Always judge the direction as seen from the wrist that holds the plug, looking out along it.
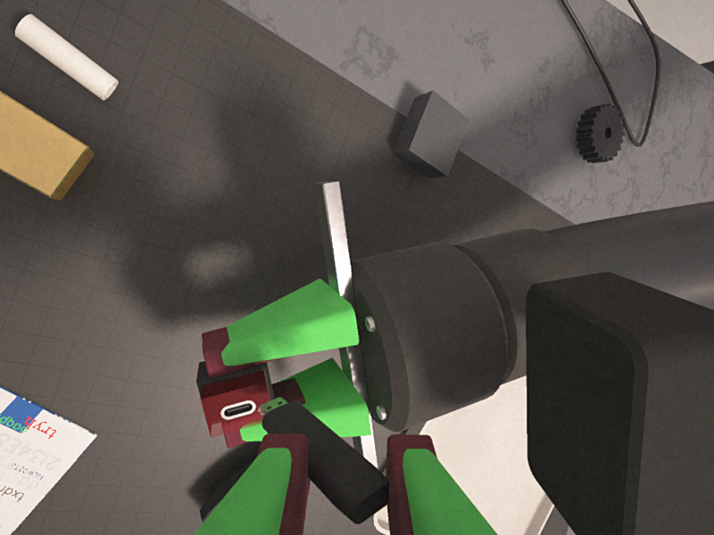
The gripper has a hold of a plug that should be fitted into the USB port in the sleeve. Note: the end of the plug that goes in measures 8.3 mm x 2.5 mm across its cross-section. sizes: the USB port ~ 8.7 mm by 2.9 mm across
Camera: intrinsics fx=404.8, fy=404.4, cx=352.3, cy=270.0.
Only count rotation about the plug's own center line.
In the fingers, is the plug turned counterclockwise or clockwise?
counterclockwise

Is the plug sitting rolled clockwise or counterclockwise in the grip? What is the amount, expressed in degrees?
5° counterclockwise
